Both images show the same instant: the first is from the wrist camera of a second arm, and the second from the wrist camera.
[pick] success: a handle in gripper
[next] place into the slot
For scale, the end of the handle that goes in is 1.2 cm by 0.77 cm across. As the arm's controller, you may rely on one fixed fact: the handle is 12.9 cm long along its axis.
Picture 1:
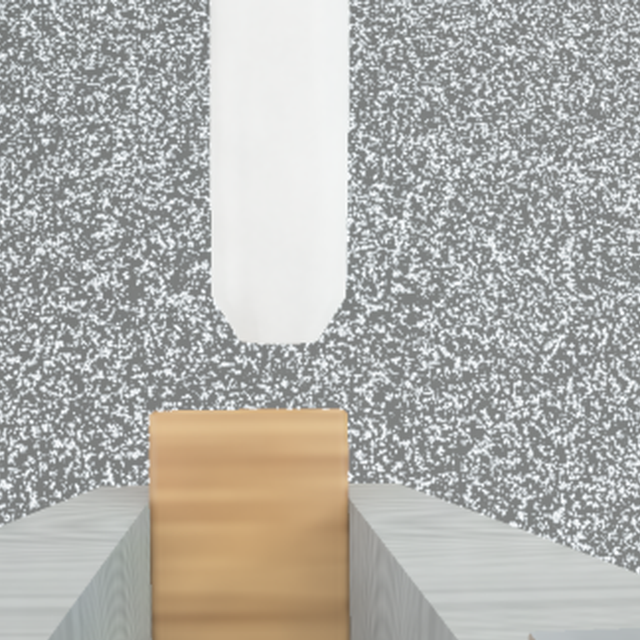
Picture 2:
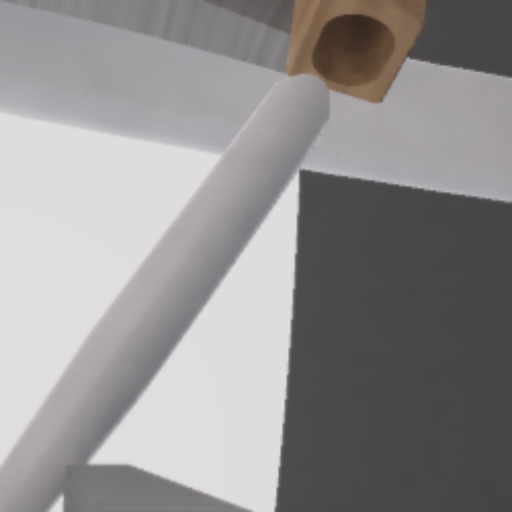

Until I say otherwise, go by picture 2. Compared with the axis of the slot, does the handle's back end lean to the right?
No
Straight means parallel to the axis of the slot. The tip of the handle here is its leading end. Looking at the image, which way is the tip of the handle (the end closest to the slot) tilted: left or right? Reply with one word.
right
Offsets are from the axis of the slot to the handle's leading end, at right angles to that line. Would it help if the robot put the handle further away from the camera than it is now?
No
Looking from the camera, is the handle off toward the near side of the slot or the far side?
Far side
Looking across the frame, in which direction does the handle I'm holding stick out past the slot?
To the left.
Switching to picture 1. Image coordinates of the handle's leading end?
[278, 338]
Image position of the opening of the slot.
[248, 417]
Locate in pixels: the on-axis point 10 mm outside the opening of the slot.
[247, 313]
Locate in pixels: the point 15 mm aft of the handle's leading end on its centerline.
[279, 172]
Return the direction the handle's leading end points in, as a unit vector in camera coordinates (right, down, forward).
[0.00, 0.93, 0.36]
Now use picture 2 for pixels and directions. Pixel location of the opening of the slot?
[352, 51]
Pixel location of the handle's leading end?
[309, 95]
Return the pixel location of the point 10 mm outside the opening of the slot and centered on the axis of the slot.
[347, 112]
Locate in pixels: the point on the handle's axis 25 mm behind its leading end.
[210, 234]
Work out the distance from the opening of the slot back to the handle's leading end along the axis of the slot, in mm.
6.7 mm
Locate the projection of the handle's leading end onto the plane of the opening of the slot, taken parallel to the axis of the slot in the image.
[314, 55]
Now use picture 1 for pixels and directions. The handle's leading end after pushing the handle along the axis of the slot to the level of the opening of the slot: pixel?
[279, 412]
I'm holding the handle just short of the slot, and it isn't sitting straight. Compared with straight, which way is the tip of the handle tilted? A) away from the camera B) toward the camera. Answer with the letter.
A
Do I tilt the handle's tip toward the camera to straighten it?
Yes.
